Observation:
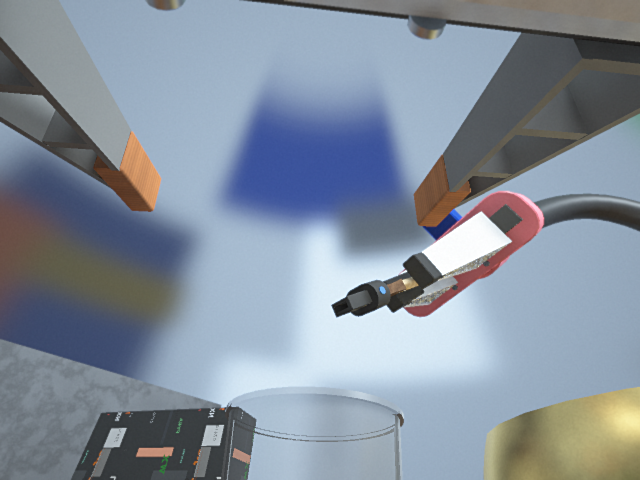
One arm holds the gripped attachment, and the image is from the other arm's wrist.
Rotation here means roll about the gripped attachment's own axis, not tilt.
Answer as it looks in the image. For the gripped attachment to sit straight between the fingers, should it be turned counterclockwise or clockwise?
counterclockwise

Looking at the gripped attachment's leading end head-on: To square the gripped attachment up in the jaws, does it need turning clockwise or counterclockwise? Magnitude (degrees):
counterclockwise, 13°

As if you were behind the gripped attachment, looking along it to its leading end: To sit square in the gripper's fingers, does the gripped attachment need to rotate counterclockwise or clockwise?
clockwise
